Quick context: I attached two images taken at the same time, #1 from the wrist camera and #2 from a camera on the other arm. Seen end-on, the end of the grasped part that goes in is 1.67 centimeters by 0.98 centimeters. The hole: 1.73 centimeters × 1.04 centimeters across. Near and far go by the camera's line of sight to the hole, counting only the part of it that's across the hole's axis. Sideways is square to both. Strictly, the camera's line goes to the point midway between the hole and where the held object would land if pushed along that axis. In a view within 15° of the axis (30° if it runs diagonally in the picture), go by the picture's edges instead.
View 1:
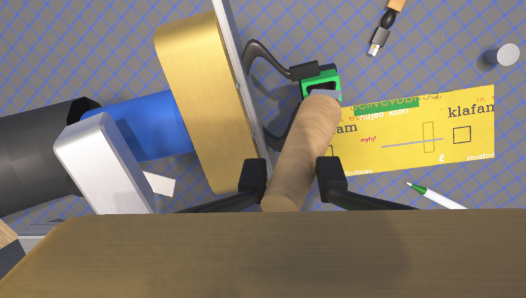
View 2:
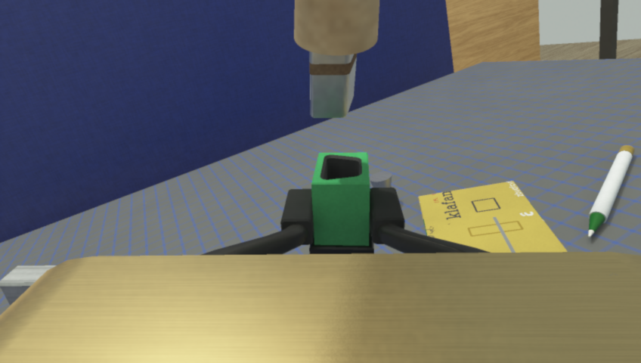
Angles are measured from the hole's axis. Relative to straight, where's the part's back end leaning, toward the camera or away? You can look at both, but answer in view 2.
It's leaning toward the camera.
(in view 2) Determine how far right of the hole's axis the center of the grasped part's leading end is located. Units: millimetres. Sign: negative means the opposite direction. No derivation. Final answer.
-2.1
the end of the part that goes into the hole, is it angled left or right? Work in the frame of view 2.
left
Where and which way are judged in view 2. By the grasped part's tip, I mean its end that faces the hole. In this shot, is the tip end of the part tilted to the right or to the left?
It's tilted to the left.
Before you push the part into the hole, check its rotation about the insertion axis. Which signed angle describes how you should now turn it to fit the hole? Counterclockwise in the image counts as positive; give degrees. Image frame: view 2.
+9°
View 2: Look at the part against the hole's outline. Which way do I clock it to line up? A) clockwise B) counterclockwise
B
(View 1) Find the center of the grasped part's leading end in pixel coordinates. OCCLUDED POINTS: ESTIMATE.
(326, 97)
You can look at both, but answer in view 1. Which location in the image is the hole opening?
(321, 92)
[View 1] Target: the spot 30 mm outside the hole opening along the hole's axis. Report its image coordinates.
(327, 107)
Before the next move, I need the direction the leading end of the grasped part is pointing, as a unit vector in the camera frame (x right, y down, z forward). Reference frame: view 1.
[0.32, -0.53, 0.79]
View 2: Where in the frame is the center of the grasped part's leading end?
(333, 104)
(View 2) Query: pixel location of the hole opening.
(341, 166)
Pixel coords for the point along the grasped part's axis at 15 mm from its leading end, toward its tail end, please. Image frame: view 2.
(335, 53)
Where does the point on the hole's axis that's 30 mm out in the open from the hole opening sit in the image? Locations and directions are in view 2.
(340, 63)
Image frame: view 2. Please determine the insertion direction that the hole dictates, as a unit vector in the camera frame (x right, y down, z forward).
[0.04, 0.90, 0.43]
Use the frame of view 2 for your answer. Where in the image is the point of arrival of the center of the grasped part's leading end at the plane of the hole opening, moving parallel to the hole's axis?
(335, 165)
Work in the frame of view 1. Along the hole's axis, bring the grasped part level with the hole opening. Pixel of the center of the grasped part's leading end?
(323, 88)
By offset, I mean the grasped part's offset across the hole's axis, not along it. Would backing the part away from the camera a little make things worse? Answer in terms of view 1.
No
